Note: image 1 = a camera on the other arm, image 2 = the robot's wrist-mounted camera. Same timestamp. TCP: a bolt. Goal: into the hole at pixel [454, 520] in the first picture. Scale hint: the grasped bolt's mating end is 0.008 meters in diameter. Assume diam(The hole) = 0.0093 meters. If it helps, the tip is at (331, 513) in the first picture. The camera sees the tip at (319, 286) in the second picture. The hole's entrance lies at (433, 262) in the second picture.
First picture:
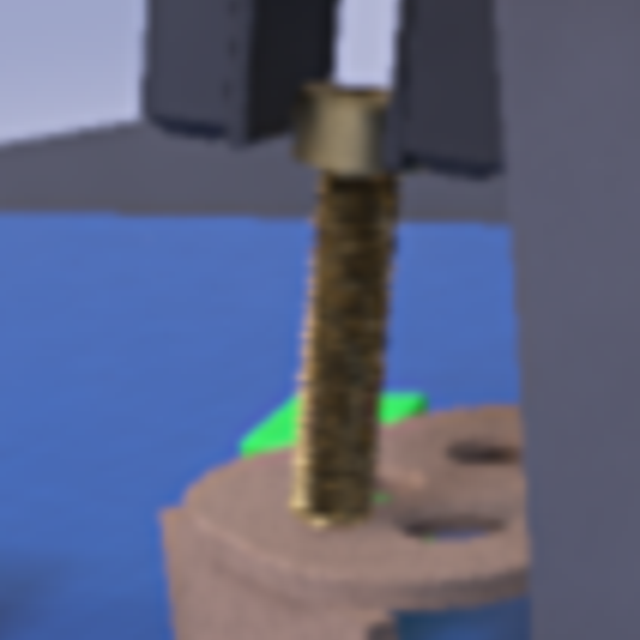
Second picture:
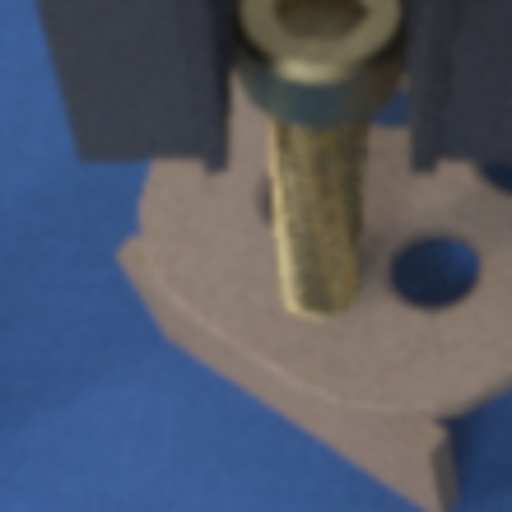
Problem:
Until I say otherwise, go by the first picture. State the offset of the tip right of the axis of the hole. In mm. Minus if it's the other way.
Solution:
-11.1
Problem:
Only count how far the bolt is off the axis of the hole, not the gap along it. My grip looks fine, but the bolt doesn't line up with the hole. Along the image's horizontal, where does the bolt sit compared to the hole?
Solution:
To the left of it.
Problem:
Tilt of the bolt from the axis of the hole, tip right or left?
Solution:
left
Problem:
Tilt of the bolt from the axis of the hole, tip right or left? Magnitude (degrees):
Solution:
left, 9°
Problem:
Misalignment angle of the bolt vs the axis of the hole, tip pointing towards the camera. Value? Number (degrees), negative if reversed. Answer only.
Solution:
-2
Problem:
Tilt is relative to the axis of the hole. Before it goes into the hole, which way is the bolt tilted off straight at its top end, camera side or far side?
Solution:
Camera side
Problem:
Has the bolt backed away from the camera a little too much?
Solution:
Yes
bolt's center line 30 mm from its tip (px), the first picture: (359, 191)
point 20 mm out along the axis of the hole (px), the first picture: (440, 303)
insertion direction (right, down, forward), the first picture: [0.08, 0.97, 0.23]
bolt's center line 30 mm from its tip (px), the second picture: (320, 87)
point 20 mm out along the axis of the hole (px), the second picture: (414, 142)
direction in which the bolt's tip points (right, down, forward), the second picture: [0.01, 0.32, 0.95]
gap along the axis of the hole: 0.7 mm
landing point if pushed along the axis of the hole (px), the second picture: (320, 289)
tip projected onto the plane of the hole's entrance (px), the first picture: (331, 521)
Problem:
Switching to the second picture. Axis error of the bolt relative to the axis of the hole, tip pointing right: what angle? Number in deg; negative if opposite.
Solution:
-9
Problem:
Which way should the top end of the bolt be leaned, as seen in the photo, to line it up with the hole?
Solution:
Left
